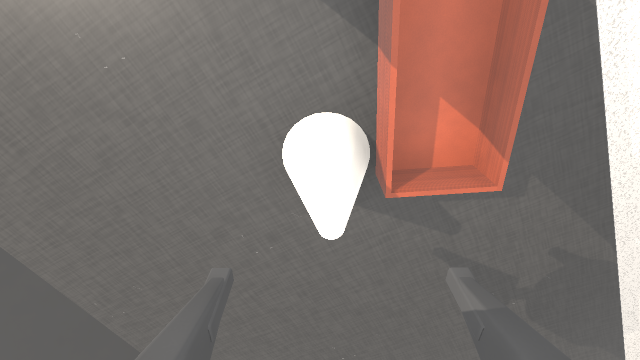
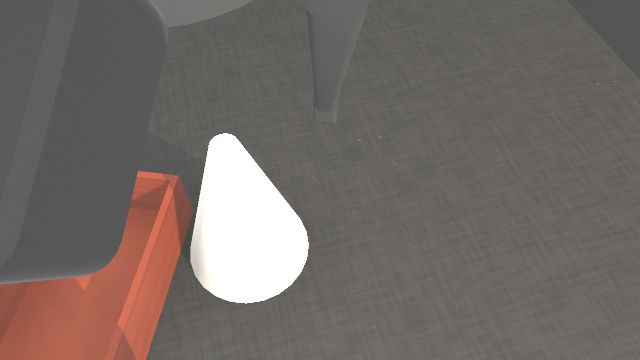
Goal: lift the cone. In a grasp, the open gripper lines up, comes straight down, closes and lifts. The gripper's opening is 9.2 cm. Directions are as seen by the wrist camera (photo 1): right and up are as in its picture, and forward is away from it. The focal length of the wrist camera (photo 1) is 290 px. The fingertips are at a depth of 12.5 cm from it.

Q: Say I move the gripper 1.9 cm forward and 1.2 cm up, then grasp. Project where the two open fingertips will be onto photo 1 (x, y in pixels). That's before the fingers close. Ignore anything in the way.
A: [243, 237] and [429, 237]

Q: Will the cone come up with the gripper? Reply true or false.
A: false
